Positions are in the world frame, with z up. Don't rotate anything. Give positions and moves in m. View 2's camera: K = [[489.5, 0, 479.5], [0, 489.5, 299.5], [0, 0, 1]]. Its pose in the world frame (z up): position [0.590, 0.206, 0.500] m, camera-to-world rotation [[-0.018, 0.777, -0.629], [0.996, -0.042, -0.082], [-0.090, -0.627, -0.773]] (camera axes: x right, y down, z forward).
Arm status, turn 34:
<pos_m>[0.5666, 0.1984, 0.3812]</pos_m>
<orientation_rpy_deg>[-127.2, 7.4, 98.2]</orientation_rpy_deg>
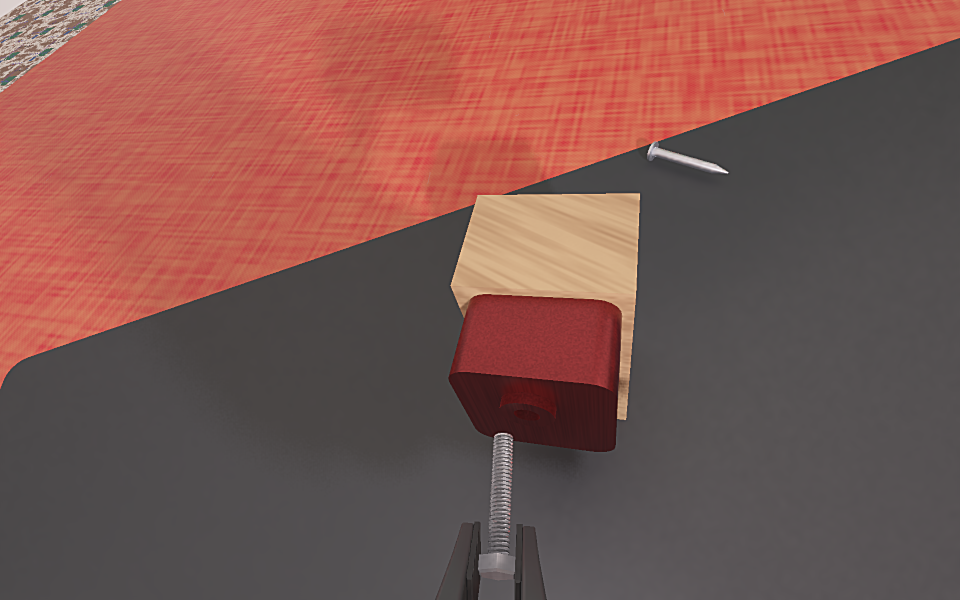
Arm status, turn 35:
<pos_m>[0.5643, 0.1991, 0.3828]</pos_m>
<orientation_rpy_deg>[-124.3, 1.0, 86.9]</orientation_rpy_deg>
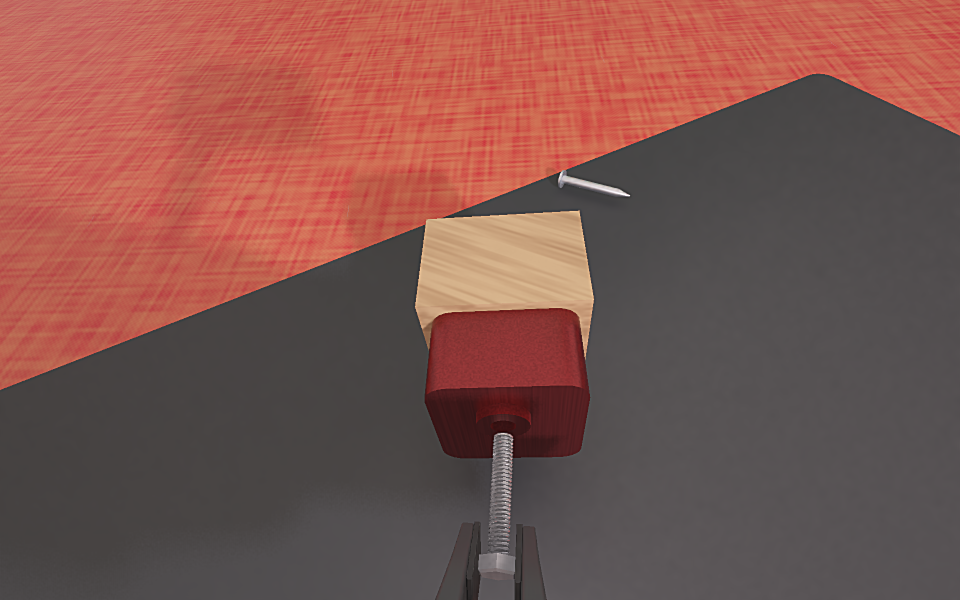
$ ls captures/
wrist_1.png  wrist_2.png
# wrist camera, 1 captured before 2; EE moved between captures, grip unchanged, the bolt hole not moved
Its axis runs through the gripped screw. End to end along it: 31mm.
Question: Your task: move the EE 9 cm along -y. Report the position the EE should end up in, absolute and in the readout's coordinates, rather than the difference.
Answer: [0.5643, 0.1091, 0.3828]
